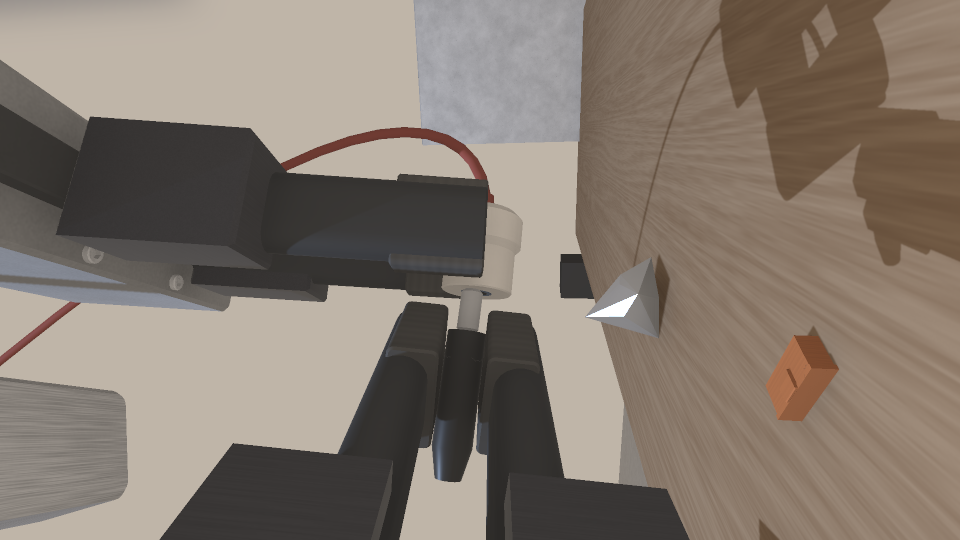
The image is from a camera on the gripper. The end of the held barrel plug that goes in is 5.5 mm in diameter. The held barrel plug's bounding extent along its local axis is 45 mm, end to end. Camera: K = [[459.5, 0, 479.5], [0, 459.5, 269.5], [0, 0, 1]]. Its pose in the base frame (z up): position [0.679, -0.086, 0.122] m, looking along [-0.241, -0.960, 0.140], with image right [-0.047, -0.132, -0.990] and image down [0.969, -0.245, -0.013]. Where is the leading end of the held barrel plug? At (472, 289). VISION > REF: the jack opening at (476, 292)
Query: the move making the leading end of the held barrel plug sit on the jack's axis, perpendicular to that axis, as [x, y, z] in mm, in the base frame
[0.0, -13.7, 1.2]
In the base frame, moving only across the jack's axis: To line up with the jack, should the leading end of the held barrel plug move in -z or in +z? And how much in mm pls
+z, 1.2 mm
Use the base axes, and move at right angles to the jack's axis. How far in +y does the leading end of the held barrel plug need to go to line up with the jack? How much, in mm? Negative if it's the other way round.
-13.7
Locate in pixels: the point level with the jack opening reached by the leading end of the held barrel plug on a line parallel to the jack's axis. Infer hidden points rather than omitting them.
(473, 282)
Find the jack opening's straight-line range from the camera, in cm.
13.2 cm
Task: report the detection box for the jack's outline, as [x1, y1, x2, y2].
[465, 290, 487, 295]
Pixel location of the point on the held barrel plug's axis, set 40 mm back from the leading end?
(450, 455)
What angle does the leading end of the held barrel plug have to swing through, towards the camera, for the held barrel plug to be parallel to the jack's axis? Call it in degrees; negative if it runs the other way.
+1
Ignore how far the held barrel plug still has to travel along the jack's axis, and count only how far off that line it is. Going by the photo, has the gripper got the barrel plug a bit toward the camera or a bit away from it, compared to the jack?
A bit toward the camera, 13.7 mm.
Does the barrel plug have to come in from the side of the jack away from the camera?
No
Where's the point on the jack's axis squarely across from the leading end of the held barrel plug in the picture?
(475, 299)
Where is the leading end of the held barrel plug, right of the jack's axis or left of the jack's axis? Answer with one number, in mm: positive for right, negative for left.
-1.1
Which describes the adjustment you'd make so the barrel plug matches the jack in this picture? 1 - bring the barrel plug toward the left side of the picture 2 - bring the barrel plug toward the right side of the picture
2
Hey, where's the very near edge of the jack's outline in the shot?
(476, 290)
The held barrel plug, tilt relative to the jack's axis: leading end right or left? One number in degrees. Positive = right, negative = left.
+1
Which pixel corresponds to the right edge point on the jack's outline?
(487, 293)
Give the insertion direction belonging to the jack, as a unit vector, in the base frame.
[-1.00, -0.01, -0.06]
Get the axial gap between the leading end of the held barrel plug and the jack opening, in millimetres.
2.0 mm
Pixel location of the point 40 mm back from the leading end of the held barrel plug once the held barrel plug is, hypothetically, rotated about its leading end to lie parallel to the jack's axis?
(454, 455)
